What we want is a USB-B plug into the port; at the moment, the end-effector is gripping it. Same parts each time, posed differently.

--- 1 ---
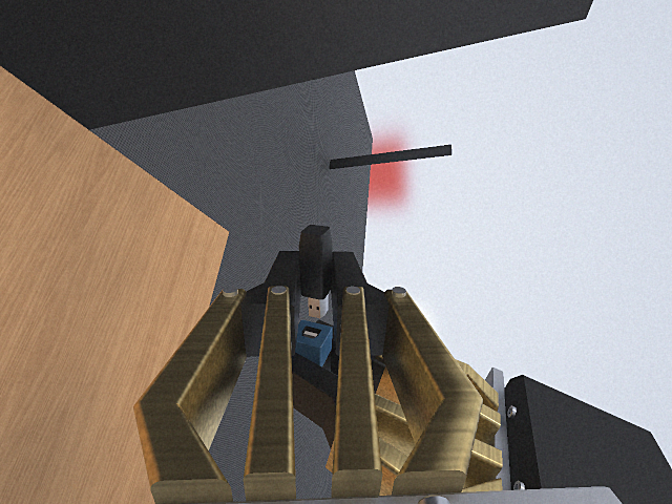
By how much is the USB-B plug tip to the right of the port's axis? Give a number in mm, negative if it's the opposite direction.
3.0

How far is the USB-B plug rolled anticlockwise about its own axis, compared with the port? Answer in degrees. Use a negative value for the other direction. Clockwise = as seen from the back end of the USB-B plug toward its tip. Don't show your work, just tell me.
0.7

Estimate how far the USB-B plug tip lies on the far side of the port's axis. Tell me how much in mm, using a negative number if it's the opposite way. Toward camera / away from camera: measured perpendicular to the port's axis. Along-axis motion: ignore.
0.6

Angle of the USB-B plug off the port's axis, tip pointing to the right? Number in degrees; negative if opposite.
1.9

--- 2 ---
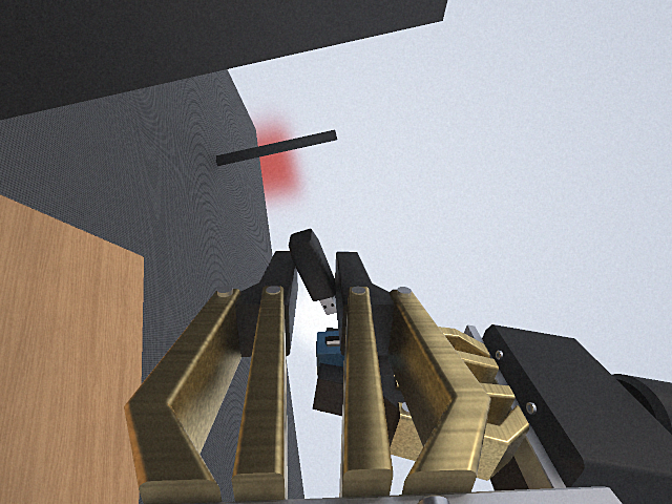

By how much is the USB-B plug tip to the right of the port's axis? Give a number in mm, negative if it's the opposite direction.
0.0

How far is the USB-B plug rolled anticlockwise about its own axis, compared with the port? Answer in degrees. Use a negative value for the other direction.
-2.4

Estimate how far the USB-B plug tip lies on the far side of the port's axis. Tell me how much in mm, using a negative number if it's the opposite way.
0.2

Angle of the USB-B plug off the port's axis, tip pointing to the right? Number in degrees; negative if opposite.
16.9

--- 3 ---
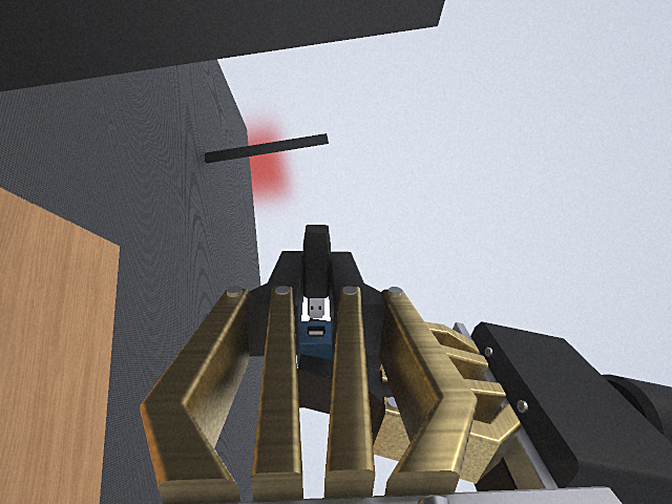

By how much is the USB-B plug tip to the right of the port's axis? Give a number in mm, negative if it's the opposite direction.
-0.2

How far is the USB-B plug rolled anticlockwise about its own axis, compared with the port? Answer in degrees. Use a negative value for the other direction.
-0.9

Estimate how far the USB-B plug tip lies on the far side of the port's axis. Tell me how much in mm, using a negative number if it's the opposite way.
3.0

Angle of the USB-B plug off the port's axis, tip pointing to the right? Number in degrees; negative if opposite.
0.0

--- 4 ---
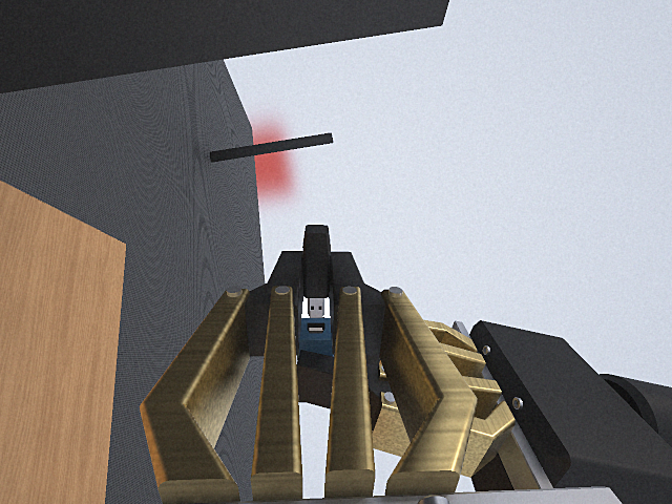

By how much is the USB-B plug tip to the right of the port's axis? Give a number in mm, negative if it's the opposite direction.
0.0

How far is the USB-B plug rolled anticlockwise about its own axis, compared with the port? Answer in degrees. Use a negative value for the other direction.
0.0

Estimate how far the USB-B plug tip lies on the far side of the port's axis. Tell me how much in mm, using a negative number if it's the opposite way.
-0.1

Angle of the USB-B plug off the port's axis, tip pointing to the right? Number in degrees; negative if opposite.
0.3

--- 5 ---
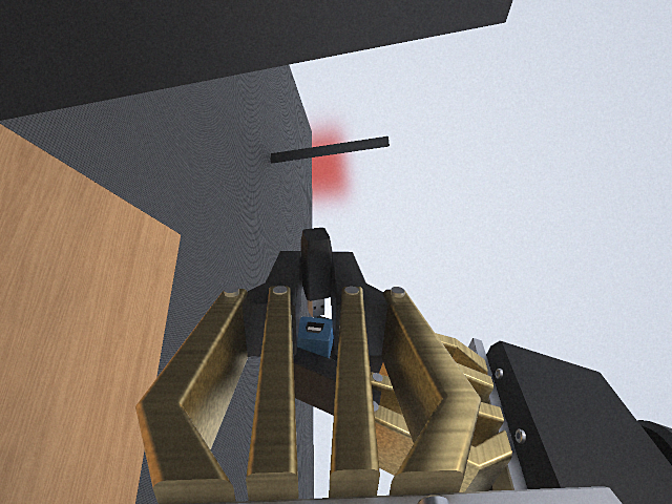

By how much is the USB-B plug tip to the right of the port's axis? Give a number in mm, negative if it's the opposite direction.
1.1

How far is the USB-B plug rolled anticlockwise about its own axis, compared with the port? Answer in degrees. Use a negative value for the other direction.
23.6

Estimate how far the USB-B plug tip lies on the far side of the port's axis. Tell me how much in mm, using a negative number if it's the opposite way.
0.6

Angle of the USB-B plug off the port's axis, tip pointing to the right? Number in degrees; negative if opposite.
1.1

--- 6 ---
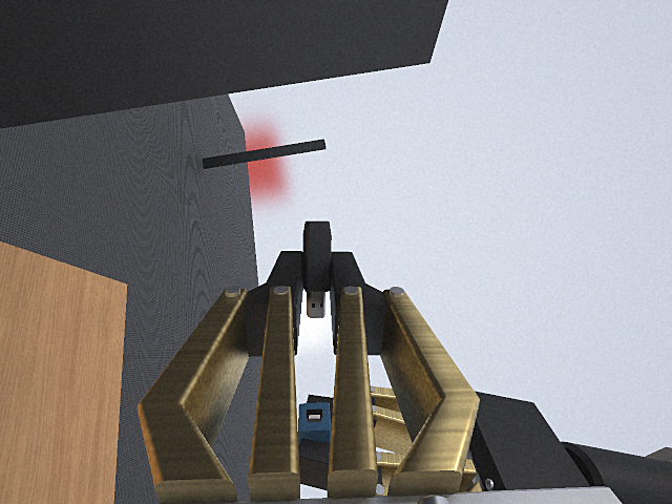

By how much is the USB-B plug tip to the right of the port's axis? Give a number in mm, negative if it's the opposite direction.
0.2

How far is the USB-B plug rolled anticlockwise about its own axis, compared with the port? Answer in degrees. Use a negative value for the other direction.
7.1

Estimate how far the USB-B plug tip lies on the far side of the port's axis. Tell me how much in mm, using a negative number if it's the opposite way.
-3.0
